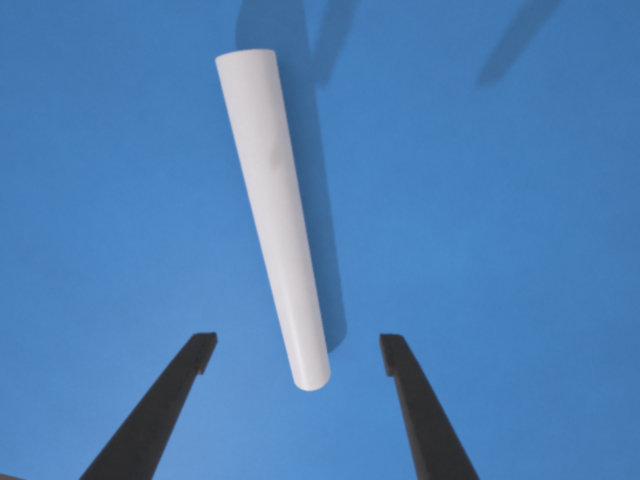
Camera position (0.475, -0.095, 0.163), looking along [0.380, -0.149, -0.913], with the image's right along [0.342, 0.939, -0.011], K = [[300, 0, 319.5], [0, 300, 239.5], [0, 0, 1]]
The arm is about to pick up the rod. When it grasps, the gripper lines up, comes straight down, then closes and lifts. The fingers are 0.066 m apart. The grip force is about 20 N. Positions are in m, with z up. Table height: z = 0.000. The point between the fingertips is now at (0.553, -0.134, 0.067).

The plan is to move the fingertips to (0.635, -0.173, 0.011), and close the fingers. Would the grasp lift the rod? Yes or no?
No

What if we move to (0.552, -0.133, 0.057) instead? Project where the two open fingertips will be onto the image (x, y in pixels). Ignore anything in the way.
(225, 317) and (375, 318)

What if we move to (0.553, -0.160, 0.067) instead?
(161, 352) and (317, 354)

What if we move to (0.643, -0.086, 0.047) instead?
(381, 408) and (499, 409)

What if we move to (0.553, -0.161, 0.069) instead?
(158, 356) and (316, 358)

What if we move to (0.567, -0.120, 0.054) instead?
(268, 330) and (412, 332)

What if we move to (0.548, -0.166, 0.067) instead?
(144, 348) and (301, 350)

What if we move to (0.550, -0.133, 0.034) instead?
(238, 286) and (368, 286)

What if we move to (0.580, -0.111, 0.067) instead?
(293, 369) and (446, 370)
